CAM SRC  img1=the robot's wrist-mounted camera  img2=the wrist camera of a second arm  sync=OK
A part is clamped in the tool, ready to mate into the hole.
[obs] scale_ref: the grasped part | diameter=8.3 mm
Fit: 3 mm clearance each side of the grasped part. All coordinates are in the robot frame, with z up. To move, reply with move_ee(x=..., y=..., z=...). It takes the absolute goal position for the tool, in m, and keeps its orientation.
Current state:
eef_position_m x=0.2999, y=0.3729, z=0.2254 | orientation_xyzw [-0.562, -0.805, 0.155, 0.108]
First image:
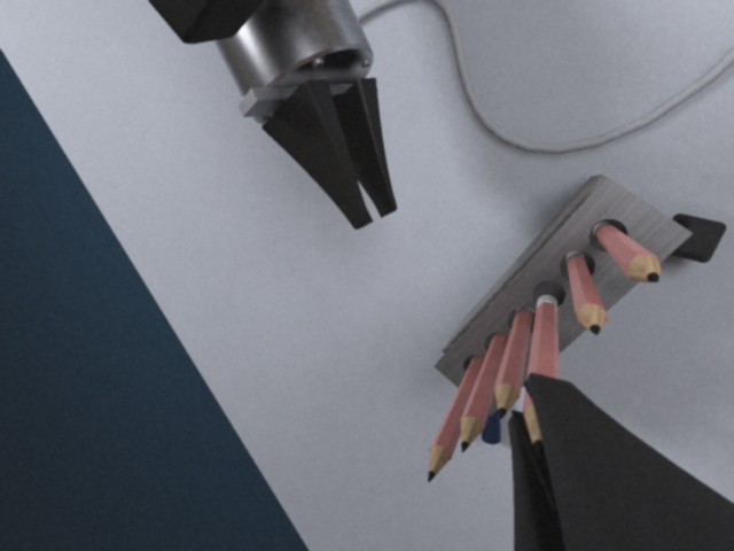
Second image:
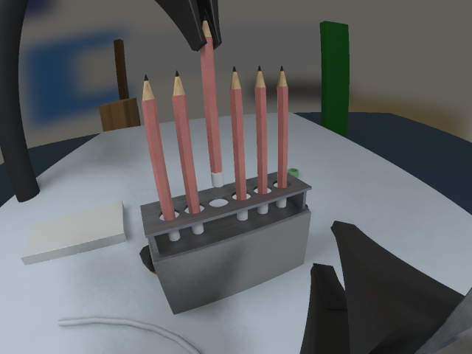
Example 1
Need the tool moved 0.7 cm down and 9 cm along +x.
move_ee(x=0.3899, y=0.3729, z=0.2184)
